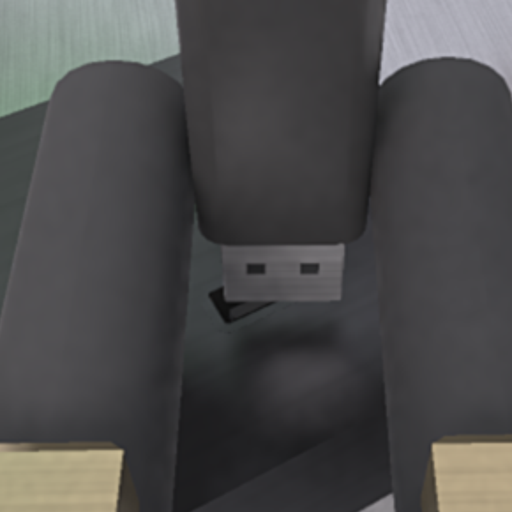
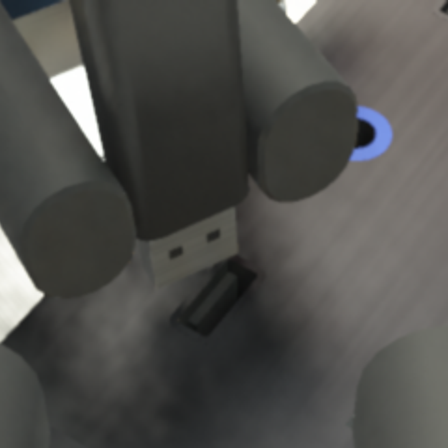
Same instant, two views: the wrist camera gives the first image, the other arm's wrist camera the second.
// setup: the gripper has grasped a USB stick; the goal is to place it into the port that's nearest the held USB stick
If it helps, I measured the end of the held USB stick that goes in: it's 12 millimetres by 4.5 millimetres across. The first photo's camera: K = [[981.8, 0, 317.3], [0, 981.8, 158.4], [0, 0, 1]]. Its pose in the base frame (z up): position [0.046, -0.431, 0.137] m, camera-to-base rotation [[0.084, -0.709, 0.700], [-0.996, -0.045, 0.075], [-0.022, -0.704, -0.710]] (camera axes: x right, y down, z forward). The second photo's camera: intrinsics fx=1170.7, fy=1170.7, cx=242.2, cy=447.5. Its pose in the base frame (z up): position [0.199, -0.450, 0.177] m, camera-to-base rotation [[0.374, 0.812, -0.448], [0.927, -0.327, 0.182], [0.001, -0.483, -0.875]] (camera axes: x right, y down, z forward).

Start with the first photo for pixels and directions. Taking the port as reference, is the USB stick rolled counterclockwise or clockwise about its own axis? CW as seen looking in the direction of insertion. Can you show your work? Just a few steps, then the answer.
Across its tip, its midline runs from (225, 284) to (340, 284)
Matched to the port, that would run from (231, 307) to (332, 262)
So it's rolled about 28° clockwise
Answer: clockwise

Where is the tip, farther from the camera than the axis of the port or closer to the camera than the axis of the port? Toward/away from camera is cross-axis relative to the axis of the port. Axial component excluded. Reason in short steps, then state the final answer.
The first photo: tip at (283, 284), port at (266, 286)
The second photo: tip at (190, 260), port at (218, 297)
Let g be the gap along the axis, d the offset away from the first photo's camera, and s the offset to the right in the first photo
s ≈ 1.7 mm
In the first photo it looks 0.0 mm out along the axis: 0.61 g + 0.79 d - 0.01 s = 0.0
In the second photo it looks 4.9 mm out along the axis: 0.59 g - 0.69 d - 0.41 s = 4.9
Solving: g = 5.0 mm, d = -3.8 mm
Answer: closer

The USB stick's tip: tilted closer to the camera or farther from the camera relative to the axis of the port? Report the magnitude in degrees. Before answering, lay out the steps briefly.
If it were straight, the USB stick would be seen about 38° from end-on
It's seen about 36° from end-on
Its back end leans 38 - 36 = 2° closer to the camera, so its tip points farther from the camera
Answer: farther, 2°
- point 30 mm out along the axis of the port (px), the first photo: (247, 81)
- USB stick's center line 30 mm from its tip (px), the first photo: (281, 69)
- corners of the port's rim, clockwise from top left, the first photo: (206, 293), (305, 249), (326, 279), (226, 326)
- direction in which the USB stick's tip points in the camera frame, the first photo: [-0.02, 0.69, 0.73]
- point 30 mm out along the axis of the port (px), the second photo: (213, 136)
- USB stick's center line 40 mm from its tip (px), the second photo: (156, 12)
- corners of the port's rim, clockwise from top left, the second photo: (228, 258), (259, 274), (207, 338), (175, 321)
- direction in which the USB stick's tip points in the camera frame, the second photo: [0.05, 0.48, 0.87]
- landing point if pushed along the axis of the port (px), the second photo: (192, 283)
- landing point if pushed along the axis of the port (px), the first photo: (285, 313)
